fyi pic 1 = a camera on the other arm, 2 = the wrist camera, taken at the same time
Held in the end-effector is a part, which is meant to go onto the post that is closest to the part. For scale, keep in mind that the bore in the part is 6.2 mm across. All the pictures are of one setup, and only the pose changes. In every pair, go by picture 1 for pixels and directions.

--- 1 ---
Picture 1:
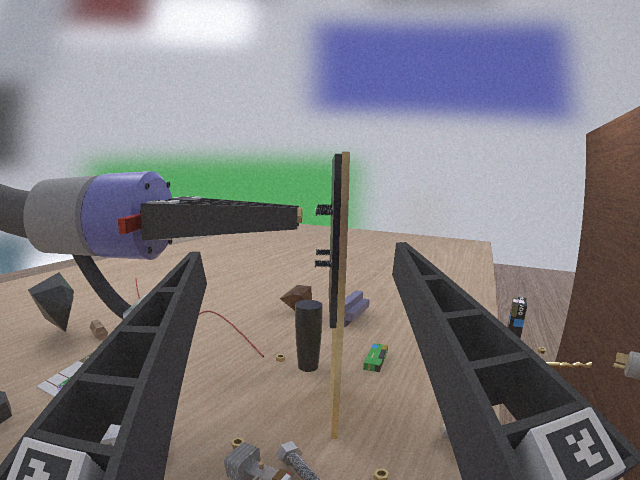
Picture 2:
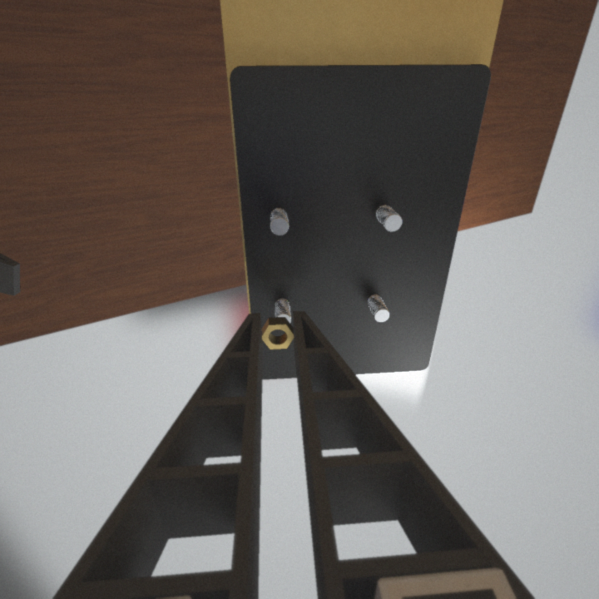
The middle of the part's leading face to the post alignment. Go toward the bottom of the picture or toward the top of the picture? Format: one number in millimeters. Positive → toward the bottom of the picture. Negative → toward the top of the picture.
-2.7
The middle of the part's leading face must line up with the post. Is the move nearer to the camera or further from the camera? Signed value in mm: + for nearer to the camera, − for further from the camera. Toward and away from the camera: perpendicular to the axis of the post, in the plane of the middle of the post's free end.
-1.9
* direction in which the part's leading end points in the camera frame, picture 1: [1.00, 0.02, -0.01]
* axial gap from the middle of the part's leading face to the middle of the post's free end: 8.8 mm

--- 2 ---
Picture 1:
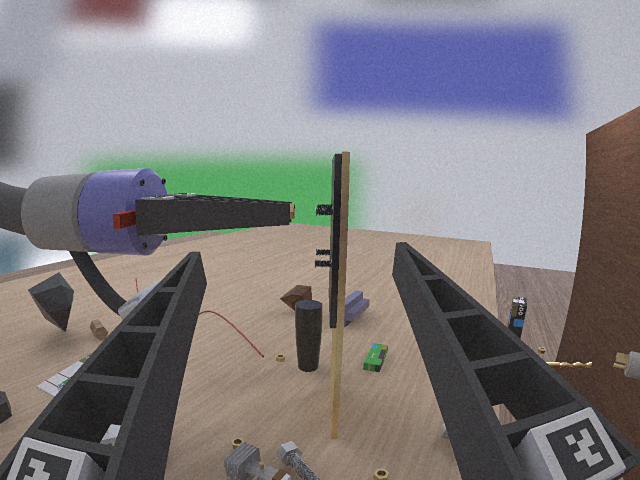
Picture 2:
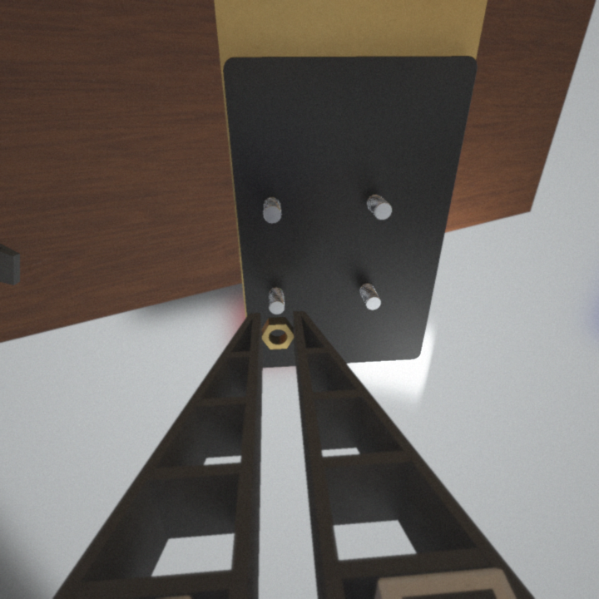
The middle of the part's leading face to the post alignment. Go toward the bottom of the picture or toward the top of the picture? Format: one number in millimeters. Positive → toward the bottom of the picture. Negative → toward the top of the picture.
0.0
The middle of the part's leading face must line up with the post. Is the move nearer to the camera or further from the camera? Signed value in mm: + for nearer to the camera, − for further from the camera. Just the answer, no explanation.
0.0
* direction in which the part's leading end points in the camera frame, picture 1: [1.00, 0.02, -0.01]
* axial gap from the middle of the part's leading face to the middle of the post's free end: 14.0 mm

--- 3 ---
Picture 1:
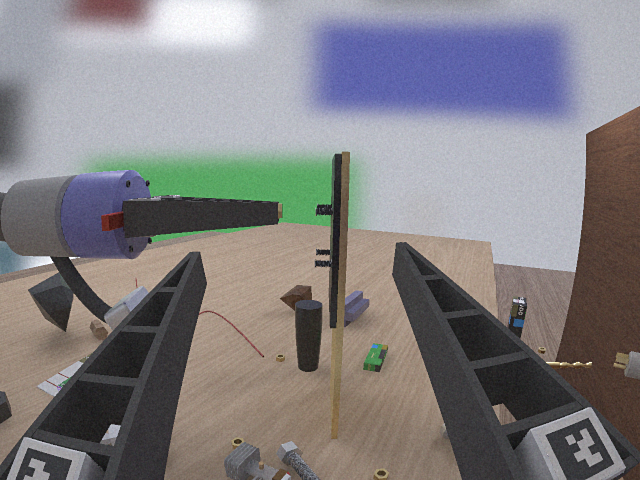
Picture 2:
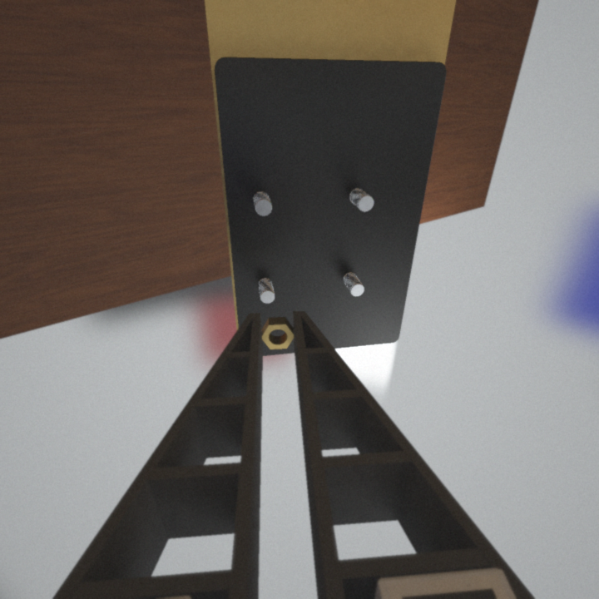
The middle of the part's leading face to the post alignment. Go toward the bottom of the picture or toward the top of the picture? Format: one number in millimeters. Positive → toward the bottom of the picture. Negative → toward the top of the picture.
0.2
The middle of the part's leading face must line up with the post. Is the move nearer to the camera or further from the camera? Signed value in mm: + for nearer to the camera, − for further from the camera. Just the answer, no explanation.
1.3
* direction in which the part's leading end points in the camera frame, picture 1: [1.00, -0.01, 0.08]
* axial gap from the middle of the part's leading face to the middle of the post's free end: 22.3 mm

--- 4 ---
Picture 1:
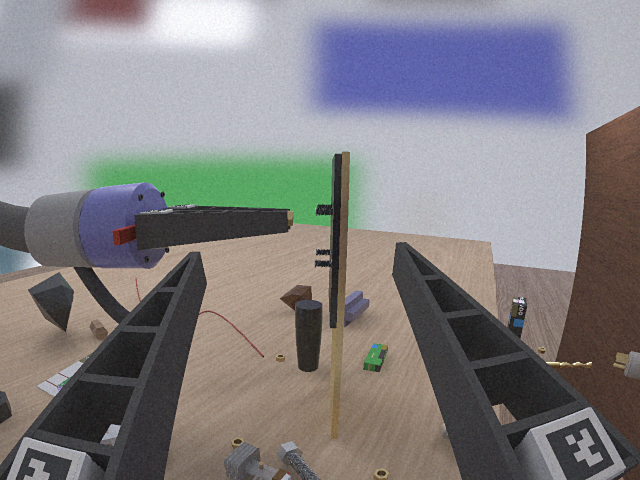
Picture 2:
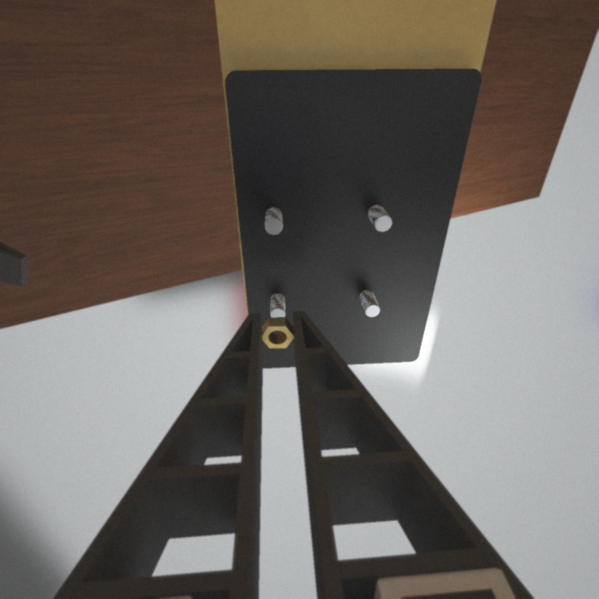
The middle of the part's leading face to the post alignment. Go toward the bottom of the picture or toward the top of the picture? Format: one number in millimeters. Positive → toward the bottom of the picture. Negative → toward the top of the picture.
-5.0
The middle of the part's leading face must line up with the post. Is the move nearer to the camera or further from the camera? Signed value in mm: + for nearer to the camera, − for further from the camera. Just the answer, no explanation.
0.5
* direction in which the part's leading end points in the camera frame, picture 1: [1.00, 0.09, 0.02]
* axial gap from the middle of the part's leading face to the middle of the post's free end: 15.0 mm

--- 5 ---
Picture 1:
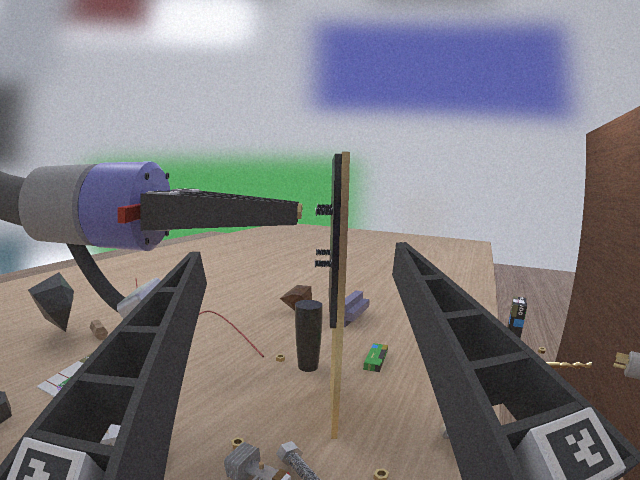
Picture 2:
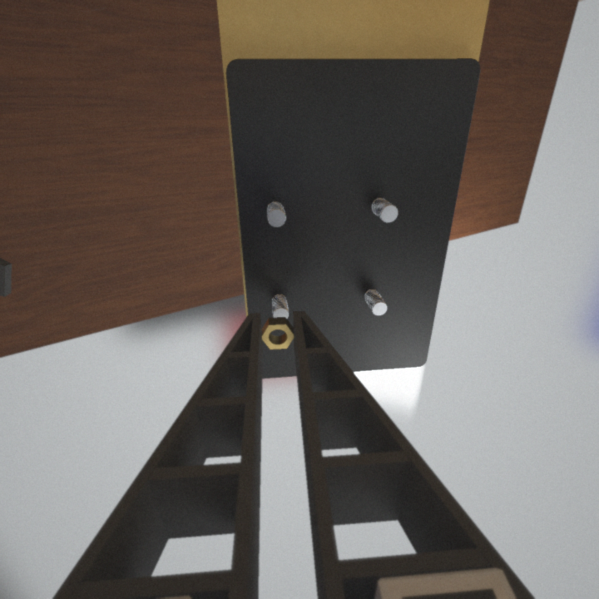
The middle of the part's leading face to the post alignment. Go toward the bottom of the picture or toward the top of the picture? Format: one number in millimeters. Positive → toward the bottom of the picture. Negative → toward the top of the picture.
0.1
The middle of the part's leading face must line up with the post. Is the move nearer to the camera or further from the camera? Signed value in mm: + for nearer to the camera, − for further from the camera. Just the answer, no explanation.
-1.6
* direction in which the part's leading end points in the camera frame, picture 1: [1.00, 0.06, 0.02]
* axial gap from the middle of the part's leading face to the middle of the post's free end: 9.0 mm
